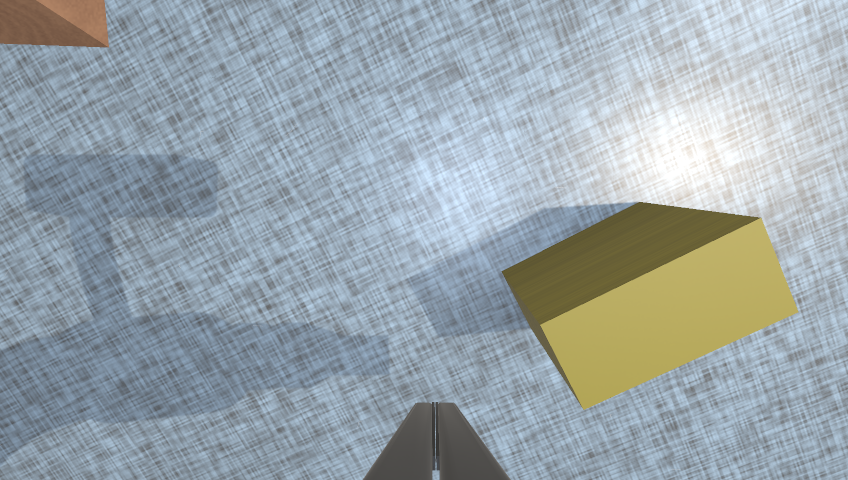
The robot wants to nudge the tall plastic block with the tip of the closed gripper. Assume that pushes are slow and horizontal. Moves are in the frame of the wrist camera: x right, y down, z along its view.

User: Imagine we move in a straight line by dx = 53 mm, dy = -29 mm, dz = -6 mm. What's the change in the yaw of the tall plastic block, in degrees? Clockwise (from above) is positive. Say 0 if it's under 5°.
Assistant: 0

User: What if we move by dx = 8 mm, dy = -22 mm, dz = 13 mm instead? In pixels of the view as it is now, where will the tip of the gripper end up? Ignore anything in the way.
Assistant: (456, 334)

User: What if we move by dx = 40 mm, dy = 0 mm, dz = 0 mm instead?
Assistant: (551, 407)

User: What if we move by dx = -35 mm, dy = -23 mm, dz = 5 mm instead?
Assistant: (338, 338)

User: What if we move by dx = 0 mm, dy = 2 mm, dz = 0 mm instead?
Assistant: (435, 413)
